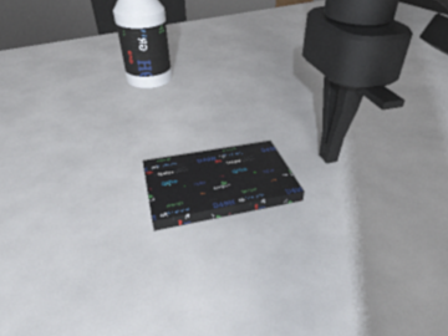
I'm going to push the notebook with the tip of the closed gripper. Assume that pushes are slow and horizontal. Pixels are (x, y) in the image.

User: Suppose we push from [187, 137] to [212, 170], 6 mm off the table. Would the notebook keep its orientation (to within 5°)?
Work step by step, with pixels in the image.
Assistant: In the image, it goes mostly down.
The center of mass is at [219, 179].
The push's line passes through the center of mass.
Pushing down, through the center of mass, slides it with almost no turn.
Answer: Yes.
